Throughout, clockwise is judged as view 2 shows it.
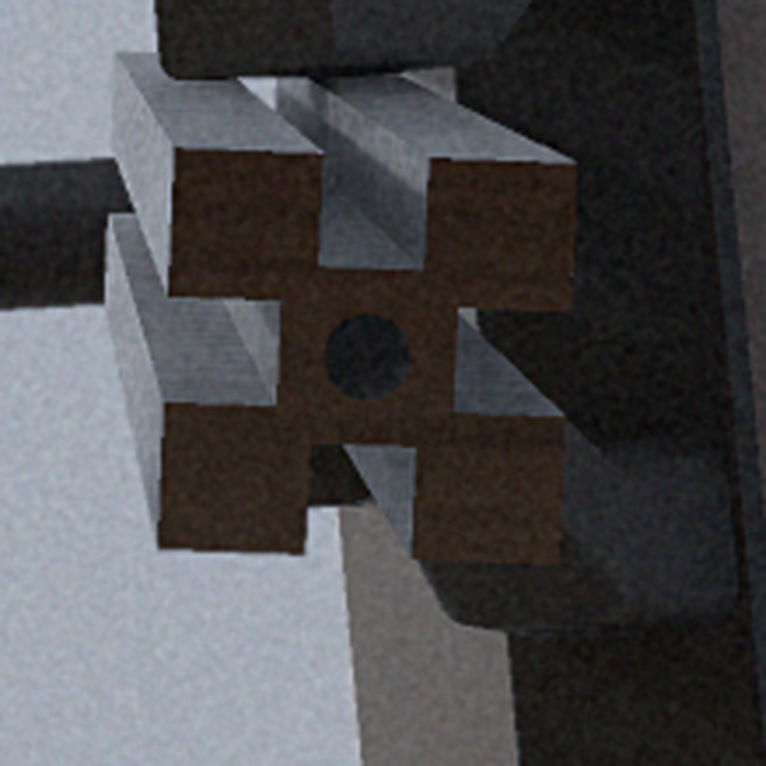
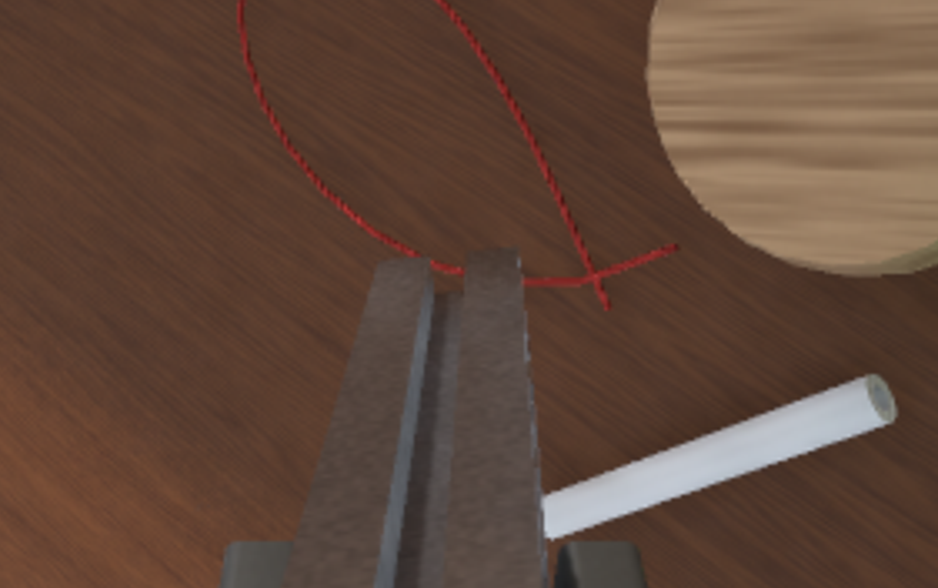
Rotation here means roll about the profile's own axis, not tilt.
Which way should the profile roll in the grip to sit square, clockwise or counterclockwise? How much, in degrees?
8 degrees clockwise

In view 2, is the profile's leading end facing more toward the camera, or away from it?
away

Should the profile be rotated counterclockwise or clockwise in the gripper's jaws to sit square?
clockwise
